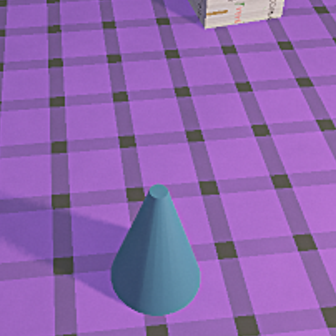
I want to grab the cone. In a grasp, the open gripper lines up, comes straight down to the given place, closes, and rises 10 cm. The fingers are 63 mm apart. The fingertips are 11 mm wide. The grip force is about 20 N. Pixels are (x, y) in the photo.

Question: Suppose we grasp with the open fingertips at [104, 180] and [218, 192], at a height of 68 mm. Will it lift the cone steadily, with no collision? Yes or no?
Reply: No
